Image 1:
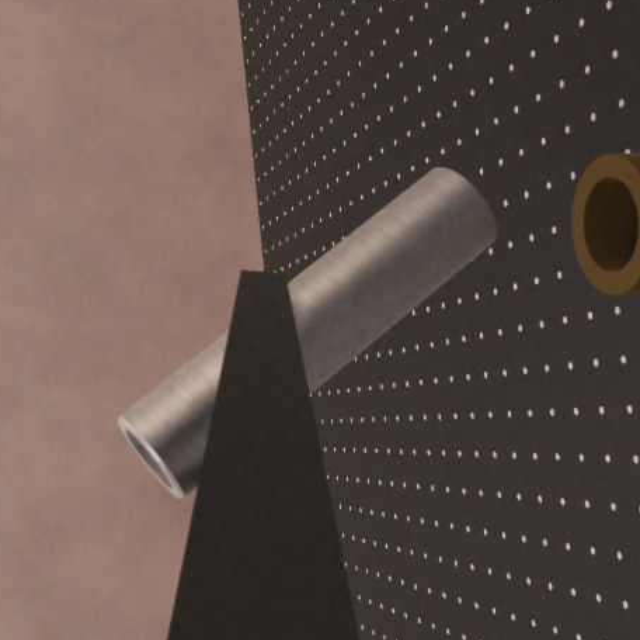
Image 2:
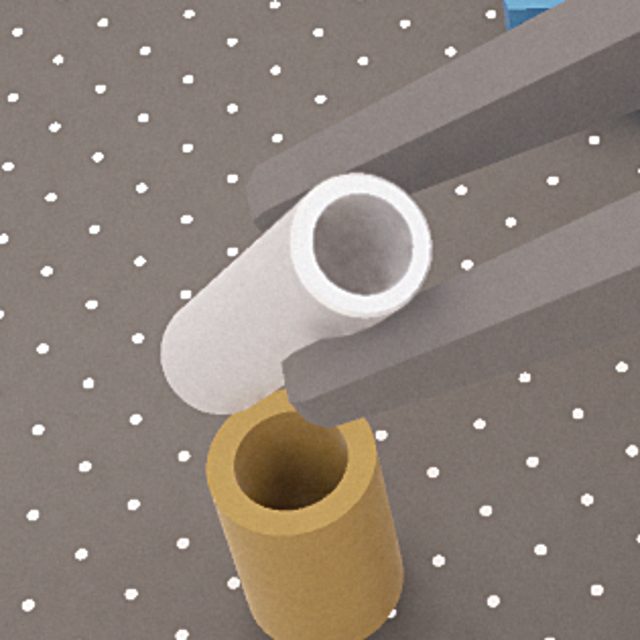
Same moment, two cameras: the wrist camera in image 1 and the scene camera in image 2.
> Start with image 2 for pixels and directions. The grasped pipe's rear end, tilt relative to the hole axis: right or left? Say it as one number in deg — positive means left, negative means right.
-16
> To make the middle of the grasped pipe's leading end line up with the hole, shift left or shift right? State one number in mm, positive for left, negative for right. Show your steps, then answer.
Tip at (220, 354), hole at (291, 460)
Gap along the axis ≈ 22.7 mm
Pushed straight in, it lands at (251, 456)
Its miss has a component of 36.7 px left
Scale that way ≈ 8.21 px/mm
Offset = 36.7 / 8.21 = 4.5 mm
So: -4.5
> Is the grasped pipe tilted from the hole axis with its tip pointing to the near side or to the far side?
Far side
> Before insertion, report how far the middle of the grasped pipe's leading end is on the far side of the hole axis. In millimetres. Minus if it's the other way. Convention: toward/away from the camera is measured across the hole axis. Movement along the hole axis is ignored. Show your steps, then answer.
Image 2: tip at (220, 354), hole at (291, 460)
Image 1: tip at (461, 206), hole at (609, 224)
Let g be the gap along the axis, d the offset away from image 2's camera, and s the offset to the right in image 2
s ≈ -4.5 mm
In image 2 it looks 14.0 mm out along the axis: 0.54 g + 0.84 d + 0.01 s = 14.0
In image 1 it looks 20.7 mm out along the axis: 0.83 g - 0.22 d - 0.51 s = 20.7
Solving: g = 22.7 mm, d = 2.1 mm
So: 2.1
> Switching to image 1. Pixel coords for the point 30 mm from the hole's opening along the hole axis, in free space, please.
(426, 234)
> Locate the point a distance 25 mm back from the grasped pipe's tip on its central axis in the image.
(336, 308)
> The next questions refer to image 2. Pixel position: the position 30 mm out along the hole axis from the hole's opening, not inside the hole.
(252, 323)
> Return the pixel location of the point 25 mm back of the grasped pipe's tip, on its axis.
(274, 313)
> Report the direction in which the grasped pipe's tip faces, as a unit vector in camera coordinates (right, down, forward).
[-0.36, 0.26, 0.90]
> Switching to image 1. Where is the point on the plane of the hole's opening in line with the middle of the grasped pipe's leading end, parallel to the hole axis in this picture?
(596, 200)
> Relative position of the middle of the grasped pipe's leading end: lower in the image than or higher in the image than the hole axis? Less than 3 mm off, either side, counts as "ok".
Higher
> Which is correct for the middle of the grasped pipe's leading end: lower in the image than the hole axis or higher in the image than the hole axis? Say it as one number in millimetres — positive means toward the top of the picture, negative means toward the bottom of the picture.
3.8
